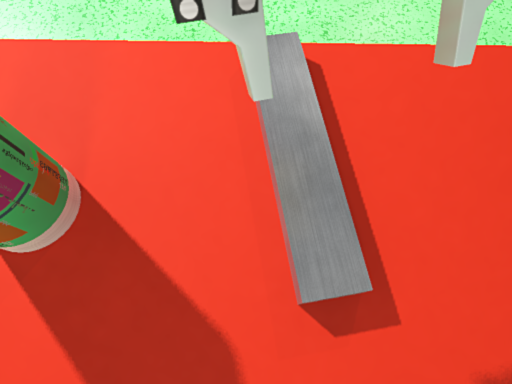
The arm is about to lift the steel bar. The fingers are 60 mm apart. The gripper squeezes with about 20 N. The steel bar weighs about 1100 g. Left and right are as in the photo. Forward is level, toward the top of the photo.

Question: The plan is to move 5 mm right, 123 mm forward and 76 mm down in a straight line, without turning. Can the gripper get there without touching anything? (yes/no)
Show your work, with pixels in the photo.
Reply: Path of the gripper's tip: (358, 79) to (311, 10)
Height above the table: 115 mm to 39 mm
Nothing is in the way.
Answer: yes
